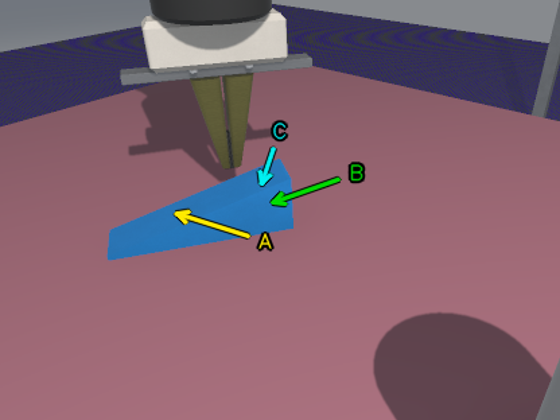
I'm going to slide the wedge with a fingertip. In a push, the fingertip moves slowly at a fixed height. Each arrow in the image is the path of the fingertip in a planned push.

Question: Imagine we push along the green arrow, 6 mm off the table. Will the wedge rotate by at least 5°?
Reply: No
